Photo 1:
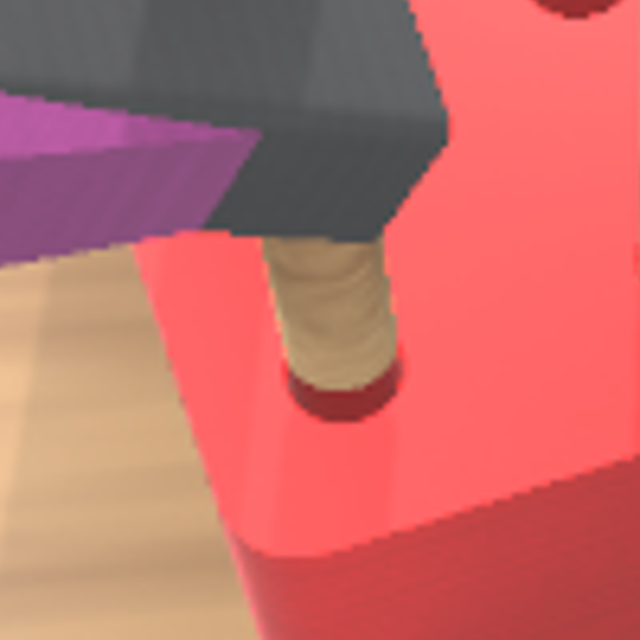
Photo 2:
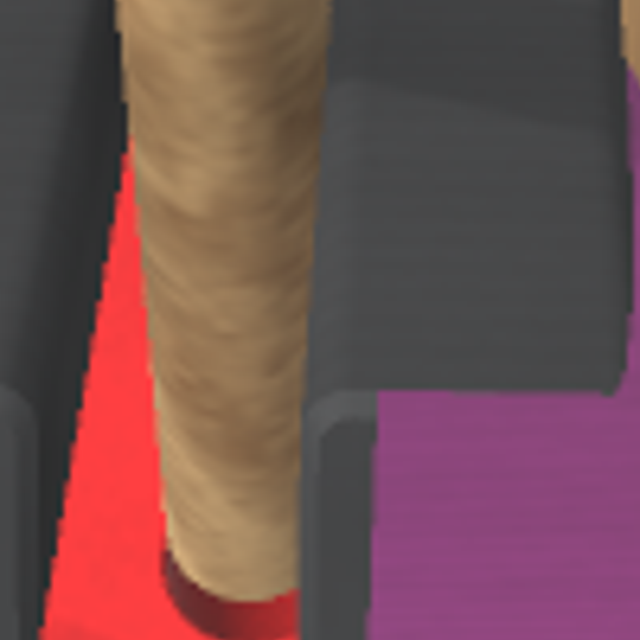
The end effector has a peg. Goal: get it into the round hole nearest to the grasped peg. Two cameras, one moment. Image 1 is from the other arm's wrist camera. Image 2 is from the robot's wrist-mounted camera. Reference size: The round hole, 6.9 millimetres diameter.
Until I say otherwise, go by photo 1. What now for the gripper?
It's lined up and straight, so slide it straight in.
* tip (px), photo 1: x=340, y=339
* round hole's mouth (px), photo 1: x=344, y=369
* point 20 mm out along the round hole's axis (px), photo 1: x=307, y=182
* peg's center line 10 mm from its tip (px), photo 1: x=322, y=248
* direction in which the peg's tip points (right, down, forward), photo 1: [0.06, 0.36, 0.93]
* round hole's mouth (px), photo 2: x=252, y=557
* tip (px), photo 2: x=251, y=518
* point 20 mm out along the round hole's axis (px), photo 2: x=240, y=327
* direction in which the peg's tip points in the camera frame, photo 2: [-0.02, 0.66, 0.75]
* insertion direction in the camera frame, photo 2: [-0.02, 0.66, 0.75]
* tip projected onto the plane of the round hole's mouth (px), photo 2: x=253, y=554
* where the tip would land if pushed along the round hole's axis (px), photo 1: x=346, y=369
